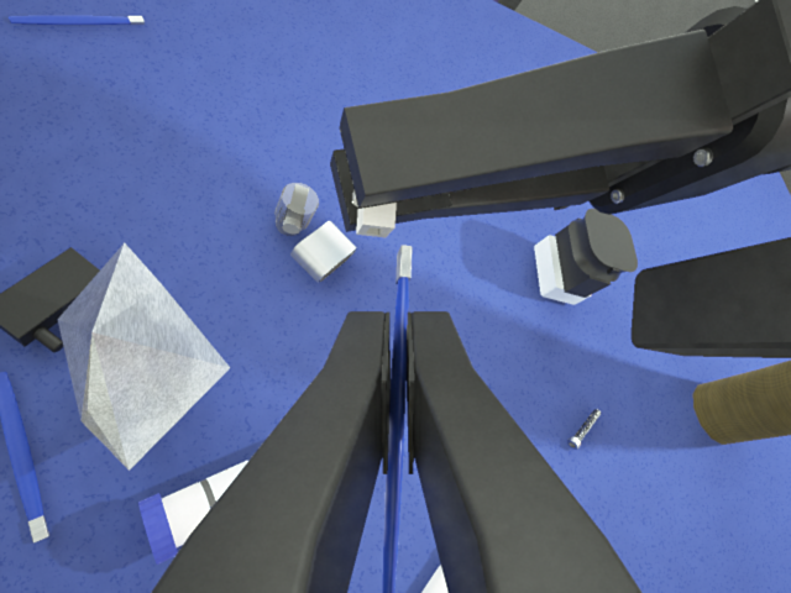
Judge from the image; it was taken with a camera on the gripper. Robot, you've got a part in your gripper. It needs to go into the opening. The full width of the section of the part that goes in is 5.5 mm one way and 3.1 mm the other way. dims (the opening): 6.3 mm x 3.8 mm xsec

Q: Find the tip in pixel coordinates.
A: (404, 250)

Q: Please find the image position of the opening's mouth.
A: (374, 231)

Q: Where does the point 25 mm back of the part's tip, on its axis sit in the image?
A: (400, 338)

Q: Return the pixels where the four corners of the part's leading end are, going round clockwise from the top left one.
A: (401, 244), (412, 246), (407, 255), (396, 253)

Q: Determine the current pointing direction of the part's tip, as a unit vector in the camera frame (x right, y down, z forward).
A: [0.05, -0.92, 0.39]

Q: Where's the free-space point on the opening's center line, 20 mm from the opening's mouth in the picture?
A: (370, 306)

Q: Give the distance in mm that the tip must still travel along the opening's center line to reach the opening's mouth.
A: 4 mm

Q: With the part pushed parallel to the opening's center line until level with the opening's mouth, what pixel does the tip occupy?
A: (405, 236)

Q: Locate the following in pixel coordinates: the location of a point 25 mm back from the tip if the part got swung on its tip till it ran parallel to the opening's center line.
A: (399, 342)

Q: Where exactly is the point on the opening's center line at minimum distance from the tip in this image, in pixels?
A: (373, 245)

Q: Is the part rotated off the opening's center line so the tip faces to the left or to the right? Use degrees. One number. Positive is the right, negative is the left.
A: 0

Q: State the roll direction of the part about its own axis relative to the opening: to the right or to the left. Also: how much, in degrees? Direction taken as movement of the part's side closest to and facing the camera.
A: Can't tell exactly from this view: somewhere between 25° left and 4° right. I'd look again from closer, or from another side.

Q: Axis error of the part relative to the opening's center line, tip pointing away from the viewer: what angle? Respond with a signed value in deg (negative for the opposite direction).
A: 16

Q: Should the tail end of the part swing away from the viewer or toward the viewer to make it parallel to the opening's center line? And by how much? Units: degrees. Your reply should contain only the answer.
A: 16° away

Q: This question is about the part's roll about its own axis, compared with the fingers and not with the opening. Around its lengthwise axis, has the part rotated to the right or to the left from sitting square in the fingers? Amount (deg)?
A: Hard to tell from this view: somewhere between 3° right and 32° right. I'd look again from closer, or from another side.

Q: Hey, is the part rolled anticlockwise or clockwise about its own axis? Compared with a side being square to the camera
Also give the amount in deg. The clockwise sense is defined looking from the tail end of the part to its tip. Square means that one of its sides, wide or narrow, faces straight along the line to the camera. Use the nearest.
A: Unclear from this view: somewhere between 28° clockwise and 1° anticlockwise. A closer look or another angle would help.

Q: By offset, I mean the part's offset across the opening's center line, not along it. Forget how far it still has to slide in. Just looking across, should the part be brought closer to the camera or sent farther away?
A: closer

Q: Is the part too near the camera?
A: No
